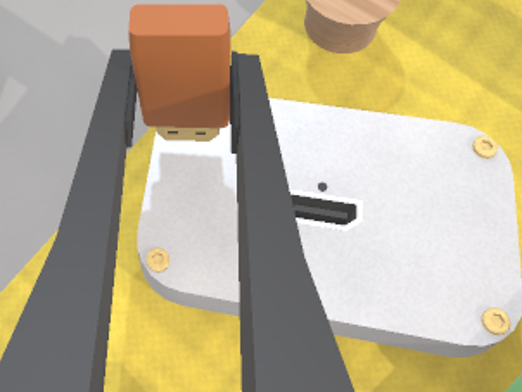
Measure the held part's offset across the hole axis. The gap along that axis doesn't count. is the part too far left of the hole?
yes

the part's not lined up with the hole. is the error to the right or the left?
to the left

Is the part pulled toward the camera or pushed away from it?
pushed

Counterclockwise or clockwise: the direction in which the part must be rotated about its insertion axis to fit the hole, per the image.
clockwise

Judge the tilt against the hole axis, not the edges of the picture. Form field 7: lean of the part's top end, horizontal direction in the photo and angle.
Left, 2.1°
